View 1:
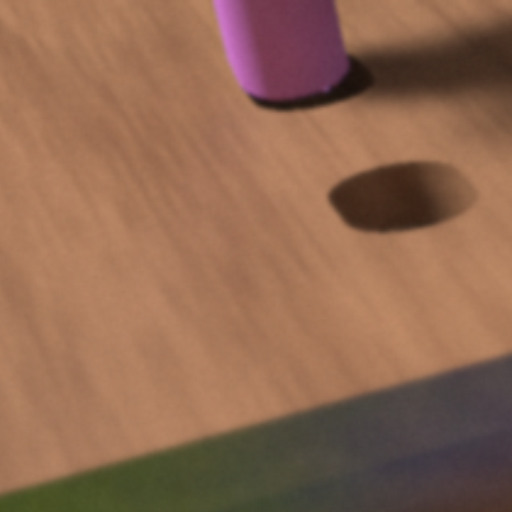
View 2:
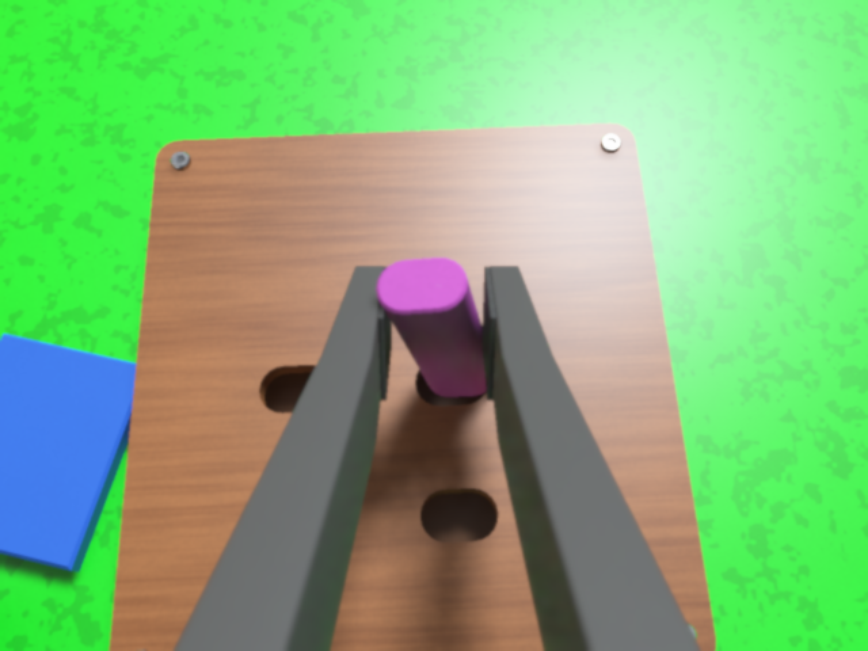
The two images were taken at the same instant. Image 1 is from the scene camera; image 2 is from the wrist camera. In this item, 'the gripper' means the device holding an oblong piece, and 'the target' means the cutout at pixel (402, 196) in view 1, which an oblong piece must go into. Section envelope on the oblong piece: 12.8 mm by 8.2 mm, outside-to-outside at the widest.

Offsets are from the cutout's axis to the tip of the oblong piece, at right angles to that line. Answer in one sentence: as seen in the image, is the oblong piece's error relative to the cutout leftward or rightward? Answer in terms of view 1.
Its error is leftward.
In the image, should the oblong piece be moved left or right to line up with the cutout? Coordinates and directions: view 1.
Right
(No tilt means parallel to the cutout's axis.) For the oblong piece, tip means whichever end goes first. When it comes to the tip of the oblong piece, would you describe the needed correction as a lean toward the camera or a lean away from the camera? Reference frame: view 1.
Toward
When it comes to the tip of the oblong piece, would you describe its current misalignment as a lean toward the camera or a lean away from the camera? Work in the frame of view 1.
Away
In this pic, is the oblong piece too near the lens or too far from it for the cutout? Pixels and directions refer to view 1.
Too far
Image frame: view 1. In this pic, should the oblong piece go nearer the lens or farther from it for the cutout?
Nearer
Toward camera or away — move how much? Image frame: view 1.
30 mm toward the camera.
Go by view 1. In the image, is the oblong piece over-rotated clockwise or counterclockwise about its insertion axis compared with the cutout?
clockwise
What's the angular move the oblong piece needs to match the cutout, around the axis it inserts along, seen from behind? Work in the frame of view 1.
3 degrees counterclockwise
